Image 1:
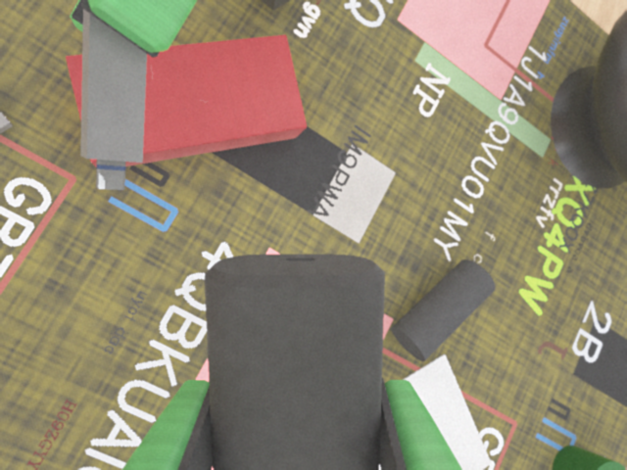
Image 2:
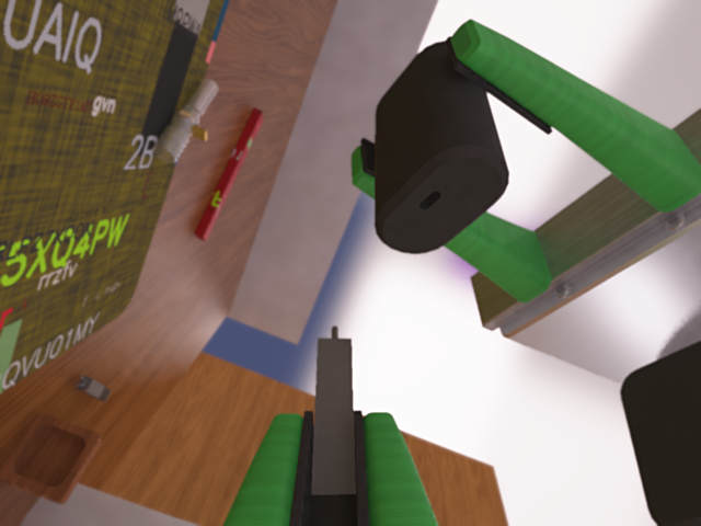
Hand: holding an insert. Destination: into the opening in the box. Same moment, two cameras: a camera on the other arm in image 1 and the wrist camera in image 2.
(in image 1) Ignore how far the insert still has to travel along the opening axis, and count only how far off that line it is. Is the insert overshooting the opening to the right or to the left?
left

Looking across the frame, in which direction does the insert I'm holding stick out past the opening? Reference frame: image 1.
To the left.

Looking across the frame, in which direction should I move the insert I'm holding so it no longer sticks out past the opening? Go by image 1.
To the right.

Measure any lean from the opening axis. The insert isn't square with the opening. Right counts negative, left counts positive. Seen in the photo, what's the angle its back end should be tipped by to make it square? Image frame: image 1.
6°

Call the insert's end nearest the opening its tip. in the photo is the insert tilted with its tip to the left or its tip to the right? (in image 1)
left

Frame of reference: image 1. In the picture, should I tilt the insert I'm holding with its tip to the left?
No
